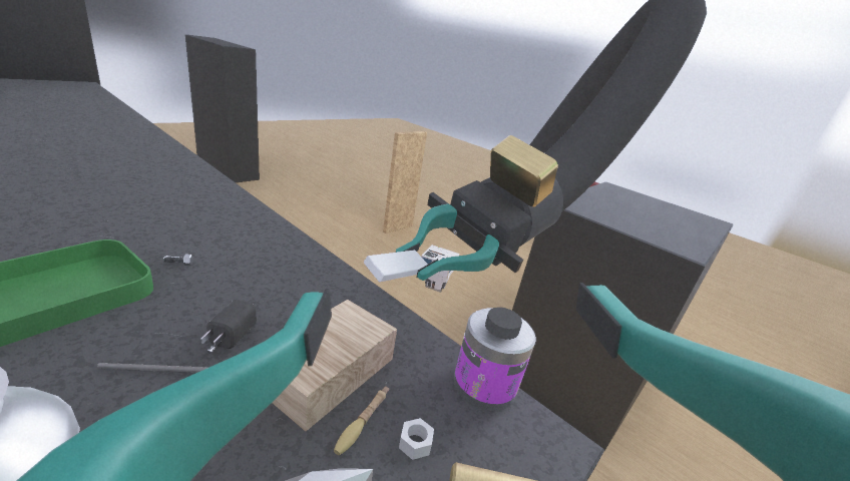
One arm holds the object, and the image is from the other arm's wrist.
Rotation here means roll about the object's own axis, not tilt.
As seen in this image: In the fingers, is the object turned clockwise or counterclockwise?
Clockwise
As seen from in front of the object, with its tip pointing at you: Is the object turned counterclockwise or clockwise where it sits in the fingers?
Clockwise
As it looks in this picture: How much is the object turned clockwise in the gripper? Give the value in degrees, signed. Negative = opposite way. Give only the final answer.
7
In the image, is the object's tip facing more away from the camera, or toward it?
Toward
